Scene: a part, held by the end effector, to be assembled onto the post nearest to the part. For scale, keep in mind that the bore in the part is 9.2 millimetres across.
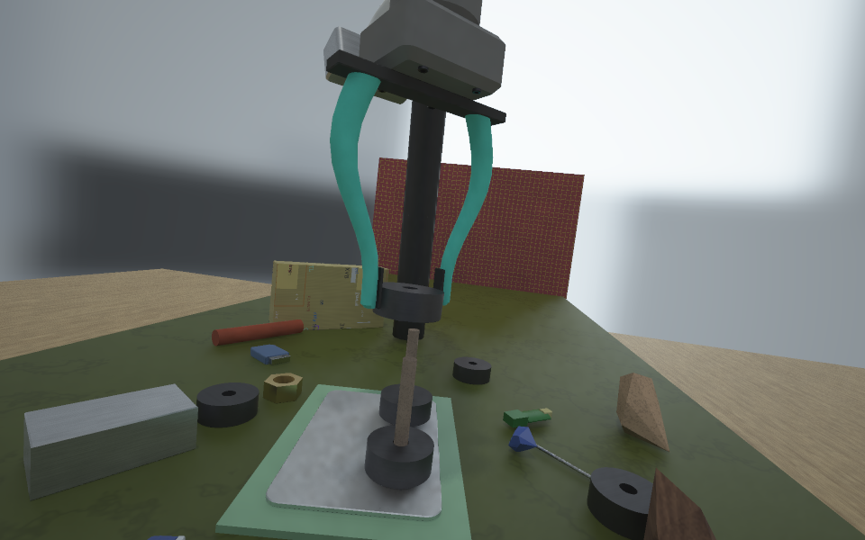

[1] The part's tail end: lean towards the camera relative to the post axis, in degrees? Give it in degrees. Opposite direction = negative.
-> -1

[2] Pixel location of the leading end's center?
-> (406, 314)

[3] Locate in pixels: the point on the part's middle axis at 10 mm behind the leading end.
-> (409, 297)

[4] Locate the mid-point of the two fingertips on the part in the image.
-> (407, 305)

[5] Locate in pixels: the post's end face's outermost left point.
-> (402, 358)

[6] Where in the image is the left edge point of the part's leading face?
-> (372, 310)

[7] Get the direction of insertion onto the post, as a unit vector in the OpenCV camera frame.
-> [-0.11, 0.99, 0.09]

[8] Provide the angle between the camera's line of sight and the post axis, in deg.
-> 71

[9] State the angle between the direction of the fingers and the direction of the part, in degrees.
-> 3

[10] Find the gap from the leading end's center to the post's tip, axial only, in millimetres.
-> 24.6

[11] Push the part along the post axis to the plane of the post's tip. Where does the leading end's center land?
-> (402, 356)
